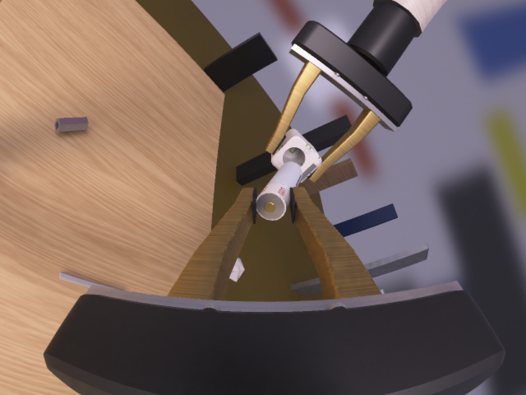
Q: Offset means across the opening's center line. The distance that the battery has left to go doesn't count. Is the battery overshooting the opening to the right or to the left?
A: left

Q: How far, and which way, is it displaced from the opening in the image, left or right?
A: 5.4 mm left

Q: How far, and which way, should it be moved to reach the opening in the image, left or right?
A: 5.4 mm right

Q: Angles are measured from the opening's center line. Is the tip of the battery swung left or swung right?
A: It's swung right.

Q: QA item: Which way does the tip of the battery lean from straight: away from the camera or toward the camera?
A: The tip leans 6° away from the camera.

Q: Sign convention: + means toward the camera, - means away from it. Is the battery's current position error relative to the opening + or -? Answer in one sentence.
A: The error is -.
